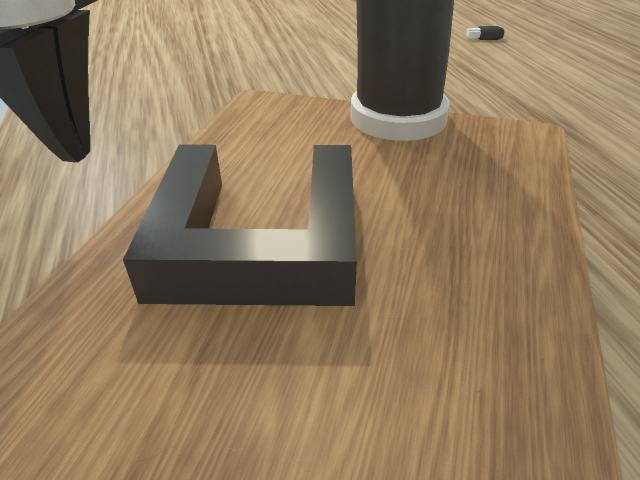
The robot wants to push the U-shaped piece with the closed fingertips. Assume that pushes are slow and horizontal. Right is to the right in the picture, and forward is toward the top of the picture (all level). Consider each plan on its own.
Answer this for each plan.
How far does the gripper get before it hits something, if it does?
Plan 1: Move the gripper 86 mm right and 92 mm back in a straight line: All the way
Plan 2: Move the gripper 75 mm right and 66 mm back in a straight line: All the way
